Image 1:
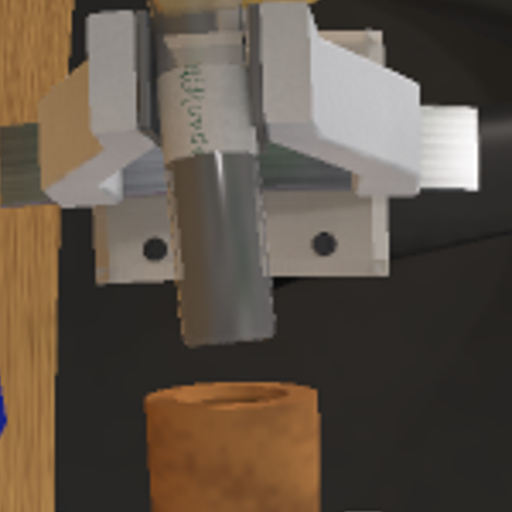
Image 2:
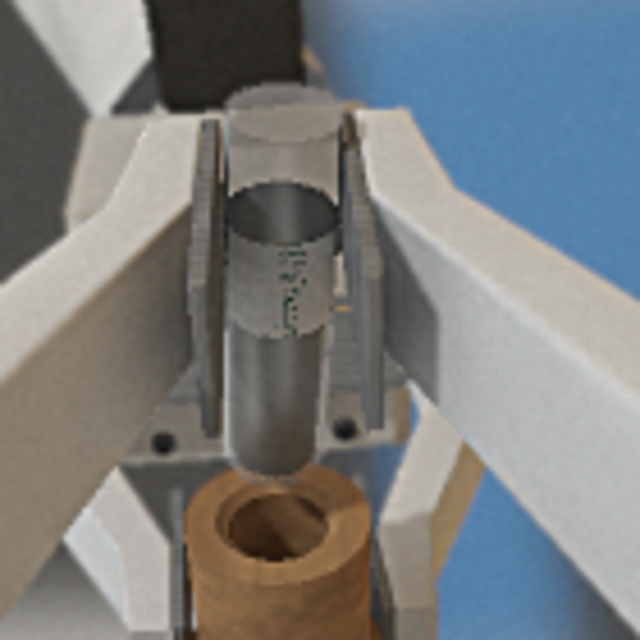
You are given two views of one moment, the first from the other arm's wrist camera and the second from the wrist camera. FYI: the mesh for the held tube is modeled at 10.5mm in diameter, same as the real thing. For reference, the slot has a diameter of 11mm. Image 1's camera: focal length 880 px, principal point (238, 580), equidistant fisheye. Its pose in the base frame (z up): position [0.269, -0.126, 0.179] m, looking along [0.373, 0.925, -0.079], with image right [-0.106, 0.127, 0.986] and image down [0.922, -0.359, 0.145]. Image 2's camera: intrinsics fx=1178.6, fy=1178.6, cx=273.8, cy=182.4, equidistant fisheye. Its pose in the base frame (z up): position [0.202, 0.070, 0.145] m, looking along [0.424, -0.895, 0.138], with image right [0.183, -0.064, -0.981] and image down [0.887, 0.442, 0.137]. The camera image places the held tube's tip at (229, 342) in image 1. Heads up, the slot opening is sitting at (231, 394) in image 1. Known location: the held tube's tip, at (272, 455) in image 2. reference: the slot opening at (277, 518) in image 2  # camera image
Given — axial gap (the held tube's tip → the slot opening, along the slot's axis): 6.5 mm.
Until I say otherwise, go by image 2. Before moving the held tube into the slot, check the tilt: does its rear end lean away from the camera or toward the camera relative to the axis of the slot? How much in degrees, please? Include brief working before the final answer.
Tip at (272, 455)
30 mm back along its center line: (281, 223)
If it were straight, that would be at (258, 206)
The difference has a component of 16.1 px toward the camera
At about 5.0 px/mm, that's 16.1 / 5.0 = 3.2 mm
Its rear end leans asin(3.2 / 30) = 6° that way, so its tip points away from the camera
=> Toward, 6 degrees
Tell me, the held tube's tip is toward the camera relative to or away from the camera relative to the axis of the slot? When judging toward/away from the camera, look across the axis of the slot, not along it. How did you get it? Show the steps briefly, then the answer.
Image 2: tip at (272, 455), slot at (277, 518)
Image 1: tip at (229, 342), slot at (231, 394)
Let g be the gap along the axis, d the offset away from image 2's camera, and s the offset to the right in image 2
s ≈ -0.1 mm
In image 2 it looks 6.8 mm out along the axis: 0.74 g + 0.67 d = 6.8
In image 1 it looks 5.9 mm out along the axis: 0.99 g - 0.15 d + 0.01 s = 5.9
Solving: g = 6.4 mm, d = 3.1 mm
=> Away
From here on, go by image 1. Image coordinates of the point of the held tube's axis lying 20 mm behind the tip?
(212, 169)
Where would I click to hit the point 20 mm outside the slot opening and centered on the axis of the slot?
(225, 223)
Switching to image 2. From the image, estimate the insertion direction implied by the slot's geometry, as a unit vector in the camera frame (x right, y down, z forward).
[0.05, 0.90, 0.44]
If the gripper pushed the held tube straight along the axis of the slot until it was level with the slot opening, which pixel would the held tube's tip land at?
(275, 500)
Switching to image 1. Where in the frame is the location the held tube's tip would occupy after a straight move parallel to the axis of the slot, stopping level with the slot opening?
(231, 398)
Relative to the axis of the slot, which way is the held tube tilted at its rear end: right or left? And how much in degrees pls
Left, 4 degrees
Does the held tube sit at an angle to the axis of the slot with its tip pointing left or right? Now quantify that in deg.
Right, 4 degrees
